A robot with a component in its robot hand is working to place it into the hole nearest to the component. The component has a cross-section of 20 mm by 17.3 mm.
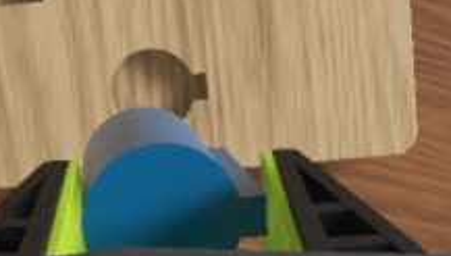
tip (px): (144, 168)
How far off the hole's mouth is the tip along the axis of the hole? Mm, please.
Hard to tell when looking along the axis: probably 66 to 87 mm. A side view would help.
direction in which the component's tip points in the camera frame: [-0.05, -0.18, 0.98]
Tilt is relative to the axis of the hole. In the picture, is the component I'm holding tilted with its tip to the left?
Yes
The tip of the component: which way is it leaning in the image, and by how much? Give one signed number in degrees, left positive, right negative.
5°
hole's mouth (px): (152, 90)
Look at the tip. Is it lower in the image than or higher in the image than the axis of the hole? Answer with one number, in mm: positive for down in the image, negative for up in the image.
3
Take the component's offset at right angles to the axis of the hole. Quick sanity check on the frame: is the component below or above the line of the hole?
Below
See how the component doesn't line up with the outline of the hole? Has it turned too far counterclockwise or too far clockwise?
clockwise
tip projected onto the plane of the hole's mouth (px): (152, 102)
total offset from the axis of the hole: 3 mm
